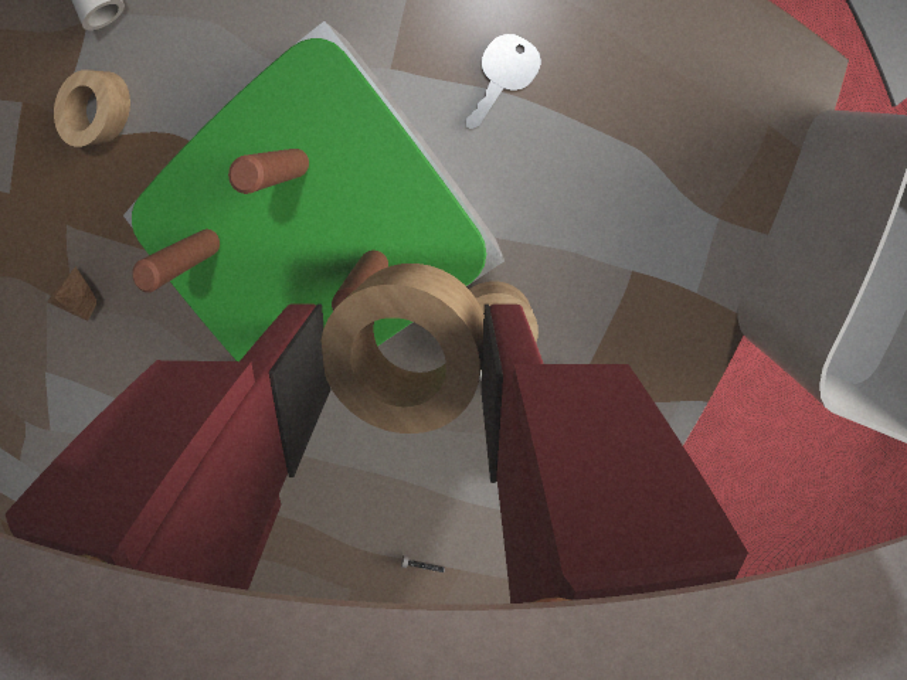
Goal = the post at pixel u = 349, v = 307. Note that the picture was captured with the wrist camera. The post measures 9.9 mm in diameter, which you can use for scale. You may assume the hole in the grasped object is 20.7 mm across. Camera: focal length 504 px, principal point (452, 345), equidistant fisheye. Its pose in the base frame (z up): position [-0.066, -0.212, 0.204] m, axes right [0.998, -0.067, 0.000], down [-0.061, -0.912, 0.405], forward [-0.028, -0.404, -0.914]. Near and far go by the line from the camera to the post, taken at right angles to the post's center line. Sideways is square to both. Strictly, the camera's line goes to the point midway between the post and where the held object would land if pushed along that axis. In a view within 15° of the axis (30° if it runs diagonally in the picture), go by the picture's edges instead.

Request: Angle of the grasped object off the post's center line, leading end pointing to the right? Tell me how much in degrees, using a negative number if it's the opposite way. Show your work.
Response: Leading end at (415, 333)
10 mm back along its center line: (405, 350)
If it were straight, that would be at (411, 350)
The difference has a component of 6.4 px to the left
At about 4.53 px/mm, that's 6.4 / 4.53 = 1.4 mm
Its tail end leans asin(1.4 / 10) = 8° that way, so its leading end points to the right
Final answer: 8
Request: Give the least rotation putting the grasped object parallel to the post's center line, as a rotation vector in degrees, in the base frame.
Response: [1, 9, 0]
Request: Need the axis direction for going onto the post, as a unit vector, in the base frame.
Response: [0.00, 0.00, -1.00]
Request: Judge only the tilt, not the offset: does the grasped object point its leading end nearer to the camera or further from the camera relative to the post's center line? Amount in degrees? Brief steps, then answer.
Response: Leading end at (415, 333)
10 mm back along its center line: (405, 350)
If it were straight, that would be at (411, 350)
The difference has a component of 2.4 px further from the camera
At about 4.14 px/mm, that's 2.4 / 4.14 = 0.6 mm
Its tail end leans asin(0.6 / 10) = 3° that way, so its leading end points nearer to the camera
Final answer: nearer, 3°
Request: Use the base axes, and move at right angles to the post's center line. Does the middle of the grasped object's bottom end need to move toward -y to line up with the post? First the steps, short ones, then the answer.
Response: Move to the right ≈ -17.4 mm, along [0.90, -0.43, 0.00]
Move further from the camera ≈ 3.3 mm, along [-0.43, -0.90, 0.00]
y: -17.4 × -0.43 + 3.3 × -0.9 = 4.5 mm
Final answer: no
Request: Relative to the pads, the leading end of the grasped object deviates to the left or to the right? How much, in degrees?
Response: right, 9°
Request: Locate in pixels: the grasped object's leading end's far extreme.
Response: (392, 390)
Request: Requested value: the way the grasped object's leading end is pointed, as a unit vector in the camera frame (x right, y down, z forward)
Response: [0.15, -0.40, 0.90]
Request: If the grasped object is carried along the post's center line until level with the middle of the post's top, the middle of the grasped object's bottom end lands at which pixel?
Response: (417, 319)
